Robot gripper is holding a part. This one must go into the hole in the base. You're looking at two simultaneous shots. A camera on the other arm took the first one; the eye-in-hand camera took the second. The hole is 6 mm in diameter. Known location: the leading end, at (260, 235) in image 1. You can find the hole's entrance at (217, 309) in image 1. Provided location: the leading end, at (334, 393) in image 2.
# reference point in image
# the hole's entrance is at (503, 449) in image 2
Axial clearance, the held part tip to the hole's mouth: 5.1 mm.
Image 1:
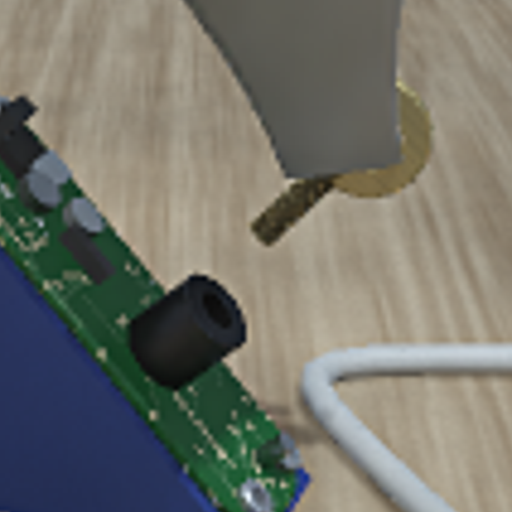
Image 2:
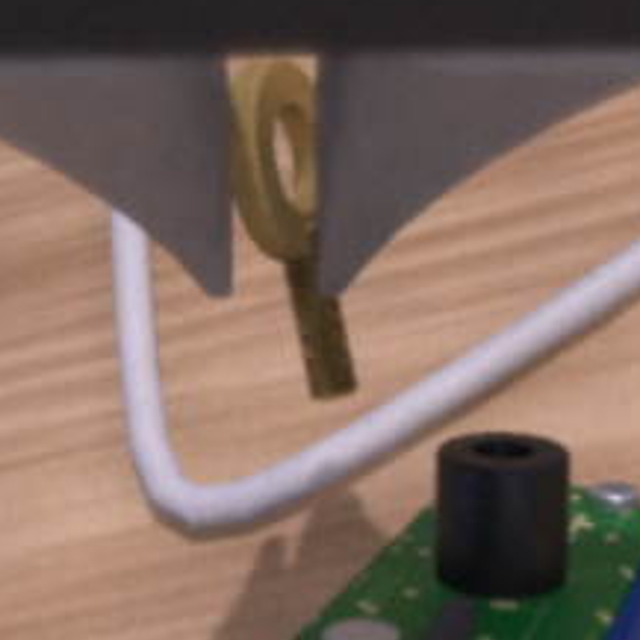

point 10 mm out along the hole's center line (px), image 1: (265, 274)
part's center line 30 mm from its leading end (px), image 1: (401, 104)
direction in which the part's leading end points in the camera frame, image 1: [-0.66, 0.67, 0.34]
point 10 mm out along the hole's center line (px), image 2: (504, 348)
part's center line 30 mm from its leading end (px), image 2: (269, 89)
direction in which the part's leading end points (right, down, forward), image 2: [0.21, 0.95, 0.22]
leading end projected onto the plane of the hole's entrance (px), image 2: (335, 443)
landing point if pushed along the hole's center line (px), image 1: (236, 252)
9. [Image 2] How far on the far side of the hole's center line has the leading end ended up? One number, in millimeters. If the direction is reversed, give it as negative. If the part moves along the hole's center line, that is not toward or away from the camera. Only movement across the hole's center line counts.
1.5
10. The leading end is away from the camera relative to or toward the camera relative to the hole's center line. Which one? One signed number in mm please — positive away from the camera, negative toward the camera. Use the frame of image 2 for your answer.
1.5
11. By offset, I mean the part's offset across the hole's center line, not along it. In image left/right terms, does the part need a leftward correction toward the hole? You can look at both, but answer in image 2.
No
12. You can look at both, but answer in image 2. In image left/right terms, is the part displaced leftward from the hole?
Yes
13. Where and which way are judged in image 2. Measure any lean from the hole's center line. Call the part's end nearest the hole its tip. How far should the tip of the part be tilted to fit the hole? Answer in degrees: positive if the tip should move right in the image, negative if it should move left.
-11°
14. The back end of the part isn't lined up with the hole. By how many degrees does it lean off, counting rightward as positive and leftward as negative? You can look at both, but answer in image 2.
-11°
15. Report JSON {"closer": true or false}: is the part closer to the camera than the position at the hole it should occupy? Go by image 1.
{"closer": false}
